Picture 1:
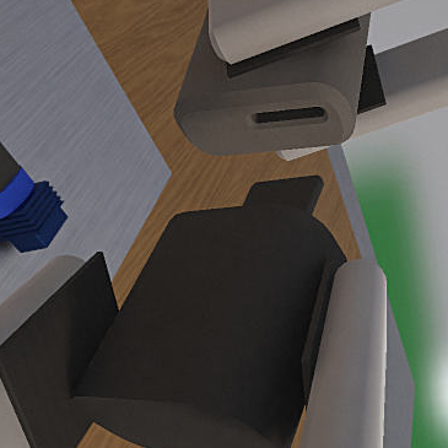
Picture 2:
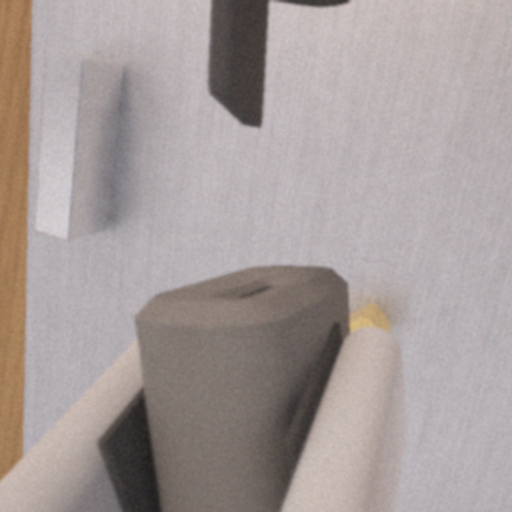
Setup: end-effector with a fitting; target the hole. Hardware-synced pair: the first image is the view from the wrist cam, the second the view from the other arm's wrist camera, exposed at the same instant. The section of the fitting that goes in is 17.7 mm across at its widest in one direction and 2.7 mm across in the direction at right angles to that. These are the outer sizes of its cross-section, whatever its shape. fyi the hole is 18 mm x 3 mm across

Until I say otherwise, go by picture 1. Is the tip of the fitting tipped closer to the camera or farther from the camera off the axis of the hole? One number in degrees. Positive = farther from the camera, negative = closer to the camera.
1
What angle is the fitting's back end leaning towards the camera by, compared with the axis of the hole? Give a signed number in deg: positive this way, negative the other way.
1
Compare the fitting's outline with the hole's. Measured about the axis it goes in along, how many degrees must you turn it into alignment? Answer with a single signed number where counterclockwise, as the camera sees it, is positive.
-10 degrees
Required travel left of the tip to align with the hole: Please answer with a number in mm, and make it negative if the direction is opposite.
3.2
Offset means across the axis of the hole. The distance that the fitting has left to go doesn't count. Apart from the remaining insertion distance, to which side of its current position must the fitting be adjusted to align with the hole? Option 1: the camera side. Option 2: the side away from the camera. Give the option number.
2
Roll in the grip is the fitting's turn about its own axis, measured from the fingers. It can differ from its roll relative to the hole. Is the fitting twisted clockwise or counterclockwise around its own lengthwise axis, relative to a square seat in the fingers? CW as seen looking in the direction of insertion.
Counterclockwise
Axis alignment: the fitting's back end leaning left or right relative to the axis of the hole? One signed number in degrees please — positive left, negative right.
9
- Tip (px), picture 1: (288, 183)
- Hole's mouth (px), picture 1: (286, 118)
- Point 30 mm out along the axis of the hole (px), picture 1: (264, 220)
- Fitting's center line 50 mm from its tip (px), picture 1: (196, 390)
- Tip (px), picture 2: (237, 112)
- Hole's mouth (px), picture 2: (255, 287)
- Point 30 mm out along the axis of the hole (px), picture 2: (234, 38)
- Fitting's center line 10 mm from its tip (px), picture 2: (242, 21)
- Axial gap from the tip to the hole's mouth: 21.4 mm
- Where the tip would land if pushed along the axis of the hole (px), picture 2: (253, 292)
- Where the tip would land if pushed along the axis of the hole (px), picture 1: (302, 111)
